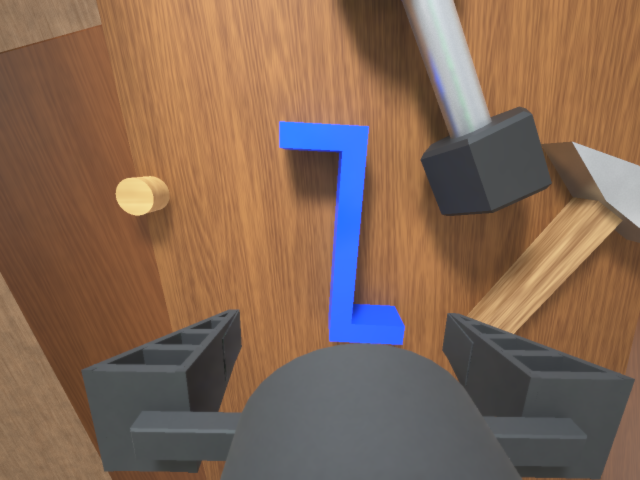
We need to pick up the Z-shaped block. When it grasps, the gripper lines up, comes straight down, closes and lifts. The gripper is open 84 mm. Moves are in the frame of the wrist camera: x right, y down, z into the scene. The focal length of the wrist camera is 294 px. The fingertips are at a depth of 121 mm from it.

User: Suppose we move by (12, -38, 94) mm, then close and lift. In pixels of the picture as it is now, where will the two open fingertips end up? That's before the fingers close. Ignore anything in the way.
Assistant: (291, 237) and (406, 239)

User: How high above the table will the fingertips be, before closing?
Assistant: 21 mm

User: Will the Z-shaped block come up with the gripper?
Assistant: Yes.
